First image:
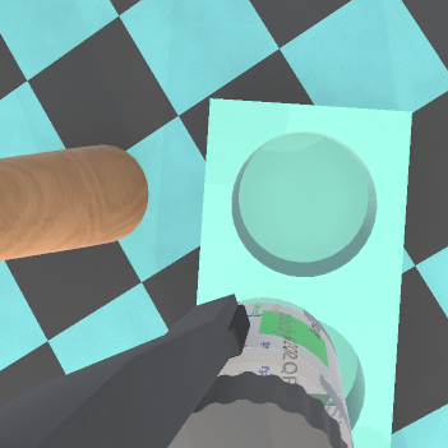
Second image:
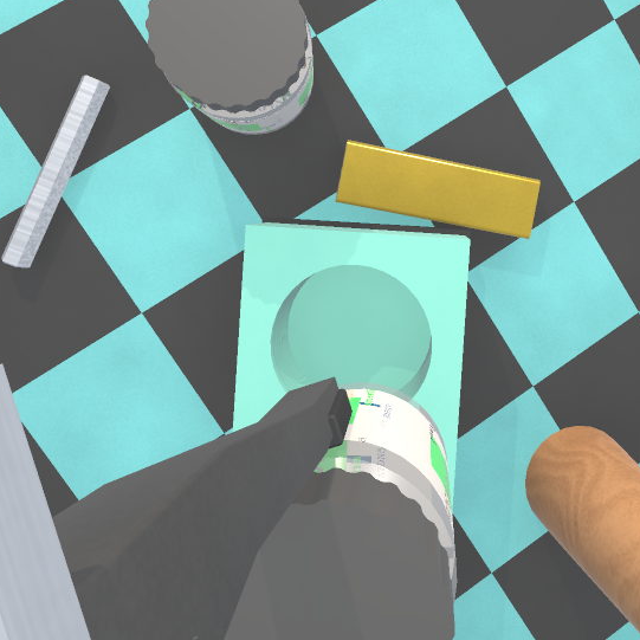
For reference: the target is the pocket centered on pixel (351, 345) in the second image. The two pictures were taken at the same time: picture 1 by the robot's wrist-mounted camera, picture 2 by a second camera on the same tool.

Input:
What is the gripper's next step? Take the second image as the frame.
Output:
Move the grasped jar 15.4 mm left and 18.9 mm closer to the camera. Then push it straight in.
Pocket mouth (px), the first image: [292, 388]
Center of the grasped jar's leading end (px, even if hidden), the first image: [263, 370]
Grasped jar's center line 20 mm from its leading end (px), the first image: [258, 402]
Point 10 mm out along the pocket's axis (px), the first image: [292, 401]
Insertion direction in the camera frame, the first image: [-0.02, 0.00, 1.00]
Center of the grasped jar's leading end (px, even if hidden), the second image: [364, 462]
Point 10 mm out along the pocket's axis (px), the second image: [347, 353]
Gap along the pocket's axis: 38.0 mm
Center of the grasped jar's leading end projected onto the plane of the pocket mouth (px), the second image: [375, 413]
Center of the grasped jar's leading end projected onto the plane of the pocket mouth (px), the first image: [270, 327]

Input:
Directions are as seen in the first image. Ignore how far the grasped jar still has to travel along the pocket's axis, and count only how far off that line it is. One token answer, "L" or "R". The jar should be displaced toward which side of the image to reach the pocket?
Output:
R

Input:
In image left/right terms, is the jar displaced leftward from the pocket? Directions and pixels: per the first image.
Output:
Yes
